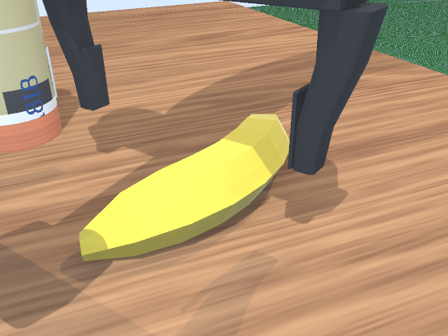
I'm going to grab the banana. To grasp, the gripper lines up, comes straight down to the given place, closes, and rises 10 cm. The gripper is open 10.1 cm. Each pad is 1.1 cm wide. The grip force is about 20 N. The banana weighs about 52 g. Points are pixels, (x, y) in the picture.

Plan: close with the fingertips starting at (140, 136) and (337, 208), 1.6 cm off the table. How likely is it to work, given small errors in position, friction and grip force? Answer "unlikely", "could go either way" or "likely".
could go either way
